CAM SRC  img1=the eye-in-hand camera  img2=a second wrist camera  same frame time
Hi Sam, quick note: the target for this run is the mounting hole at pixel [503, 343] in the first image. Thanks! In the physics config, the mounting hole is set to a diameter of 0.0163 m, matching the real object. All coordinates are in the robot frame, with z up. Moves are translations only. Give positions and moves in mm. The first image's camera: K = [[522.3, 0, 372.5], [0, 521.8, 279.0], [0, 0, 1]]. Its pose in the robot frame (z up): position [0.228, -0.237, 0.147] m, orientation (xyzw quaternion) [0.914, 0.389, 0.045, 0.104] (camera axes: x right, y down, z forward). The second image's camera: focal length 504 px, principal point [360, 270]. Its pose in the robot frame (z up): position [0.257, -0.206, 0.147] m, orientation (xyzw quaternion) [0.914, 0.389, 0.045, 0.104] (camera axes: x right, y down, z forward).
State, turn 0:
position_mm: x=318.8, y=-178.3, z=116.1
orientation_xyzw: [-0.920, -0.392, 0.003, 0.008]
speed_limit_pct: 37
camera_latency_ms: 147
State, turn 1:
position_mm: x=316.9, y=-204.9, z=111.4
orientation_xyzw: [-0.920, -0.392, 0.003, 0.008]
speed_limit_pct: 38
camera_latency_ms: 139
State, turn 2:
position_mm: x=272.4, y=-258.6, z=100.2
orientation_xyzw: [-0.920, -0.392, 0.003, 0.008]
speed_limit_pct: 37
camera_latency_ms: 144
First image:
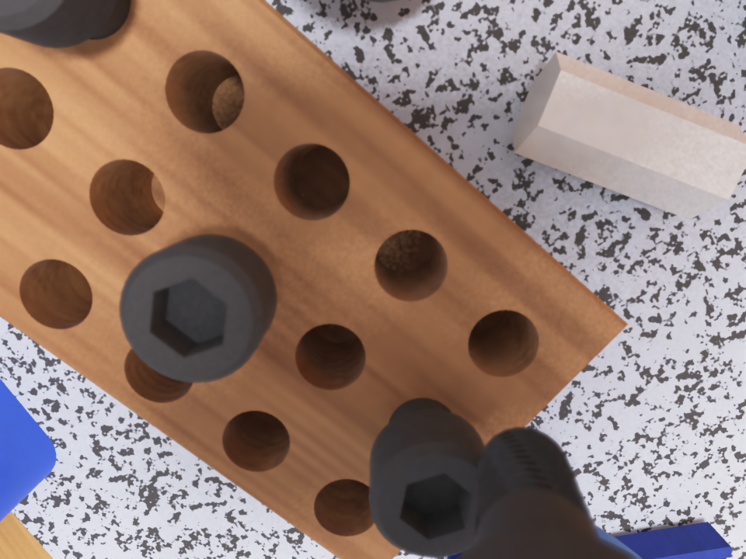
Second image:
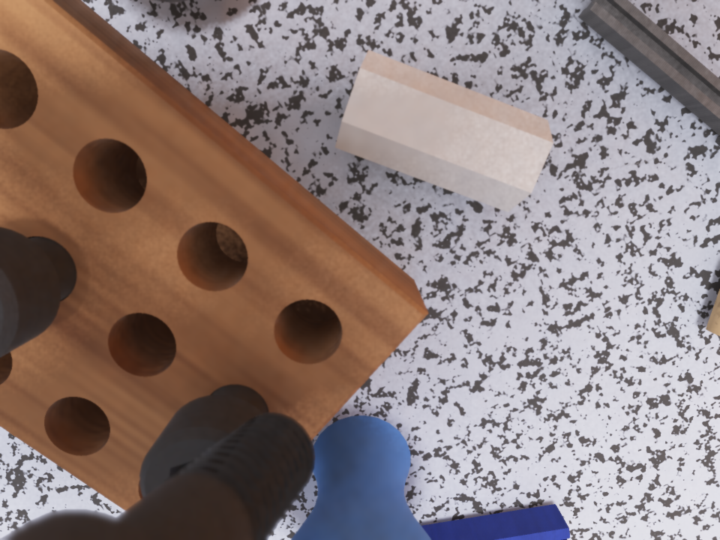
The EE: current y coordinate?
-258.6 mm
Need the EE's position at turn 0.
x=318.8, y=-178.3, z=116.1
